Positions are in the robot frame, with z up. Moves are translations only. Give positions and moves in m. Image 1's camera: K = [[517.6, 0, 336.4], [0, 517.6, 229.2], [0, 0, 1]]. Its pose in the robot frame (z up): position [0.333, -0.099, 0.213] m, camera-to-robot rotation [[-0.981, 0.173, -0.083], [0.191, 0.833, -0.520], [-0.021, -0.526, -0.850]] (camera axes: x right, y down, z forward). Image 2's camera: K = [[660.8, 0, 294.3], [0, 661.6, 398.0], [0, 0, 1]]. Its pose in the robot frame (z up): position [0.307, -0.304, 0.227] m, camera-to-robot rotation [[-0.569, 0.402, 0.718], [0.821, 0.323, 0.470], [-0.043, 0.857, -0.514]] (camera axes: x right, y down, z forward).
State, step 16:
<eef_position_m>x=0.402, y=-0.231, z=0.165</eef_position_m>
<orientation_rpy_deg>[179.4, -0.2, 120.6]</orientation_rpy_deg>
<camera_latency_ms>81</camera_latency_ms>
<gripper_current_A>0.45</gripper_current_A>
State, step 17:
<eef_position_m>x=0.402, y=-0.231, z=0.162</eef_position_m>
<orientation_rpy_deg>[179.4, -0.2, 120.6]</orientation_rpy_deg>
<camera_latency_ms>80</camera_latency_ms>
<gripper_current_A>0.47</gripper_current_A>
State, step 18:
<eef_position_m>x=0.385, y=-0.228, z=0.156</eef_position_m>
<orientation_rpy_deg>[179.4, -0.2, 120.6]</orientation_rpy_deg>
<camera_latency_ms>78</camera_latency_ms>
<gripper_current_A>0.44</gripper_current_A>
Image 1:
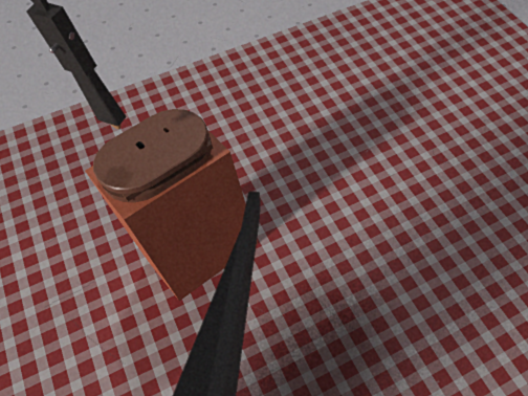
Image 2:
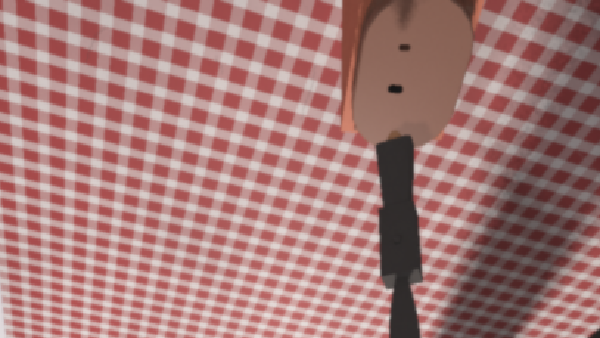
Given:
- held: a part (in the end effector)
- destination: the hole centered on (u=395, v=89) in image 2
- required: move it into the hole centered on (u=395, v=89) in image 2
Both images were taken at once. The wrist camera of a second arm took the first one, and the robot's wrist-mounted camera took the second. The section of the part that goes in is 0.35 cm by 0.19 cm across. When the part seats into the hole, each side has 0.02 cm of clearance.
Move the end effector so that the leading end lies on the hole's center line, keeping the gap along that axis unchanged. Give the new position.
x=0.382, y=-0.230, z=0.156
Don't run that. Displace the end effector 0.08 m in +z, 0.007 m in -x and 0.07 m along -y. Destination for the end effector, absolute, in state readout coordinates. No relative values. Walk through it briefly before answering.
Now at x=0.385, y=-0.228, z=0.156
Move by x=-0.007, y=-0.070, z=0.080
x: 0.385 - 0.007 = 0.378
y: -0.228 - 0.070 = -0.298
z: 0.156 + 0.080 = 0.236
Answer: x=0.378, y=-0.298, z=0.236
